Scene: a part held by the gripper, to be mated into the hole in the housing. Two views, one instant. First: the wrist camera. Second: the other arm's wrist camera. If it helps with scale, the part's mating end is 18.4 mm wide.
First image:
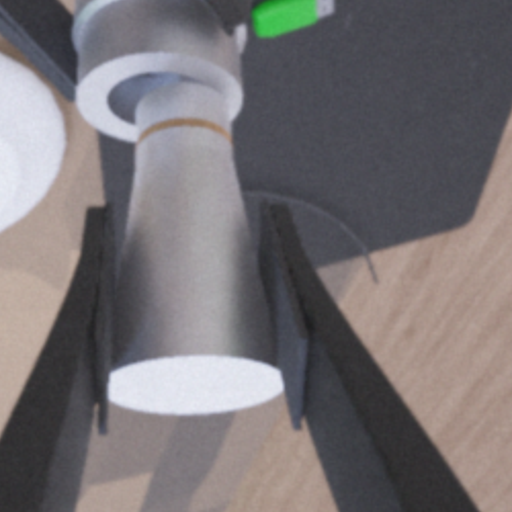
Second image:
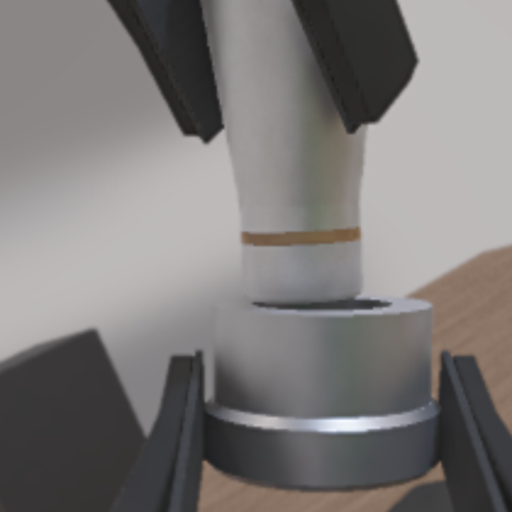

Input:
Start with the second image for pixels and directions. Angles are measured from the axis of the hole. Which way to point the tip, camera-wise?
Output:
Toward the camera.

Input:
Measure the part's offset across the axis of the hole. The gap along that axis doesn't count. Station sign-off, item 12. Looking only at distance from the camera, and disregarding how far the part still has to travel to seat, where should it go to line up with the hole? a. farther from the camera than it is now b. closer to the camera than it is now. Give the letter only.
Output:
b

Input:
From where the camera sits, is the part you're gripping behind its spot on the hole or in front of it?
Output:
Behind

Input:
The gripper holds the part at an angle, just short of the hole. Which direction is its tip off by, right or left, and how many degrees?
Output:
Right, 2 degrees
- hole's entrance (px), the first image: [159, 101]
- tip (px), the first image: [182, 108]
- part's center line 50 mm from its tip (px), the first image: [191, 354]
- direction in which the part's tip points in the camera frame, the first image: [-0.02, -0.84, 0.54]
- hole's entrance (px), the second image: [322, 303]
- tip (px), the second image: [303, 295]
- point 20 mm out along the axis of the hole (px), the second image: [322, 169]
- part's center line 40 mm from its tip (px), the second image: [292, 30]
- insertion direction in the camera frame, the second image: [0.00, 1.00, 0.07]
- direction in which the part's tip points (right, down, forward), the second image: [0.04, 0.99, 0.10]
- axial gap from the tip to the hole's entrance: 0.8 mm
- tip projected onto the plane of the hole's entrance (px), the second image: [303, 301]
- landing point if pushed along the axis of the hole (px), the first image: [182, 105]
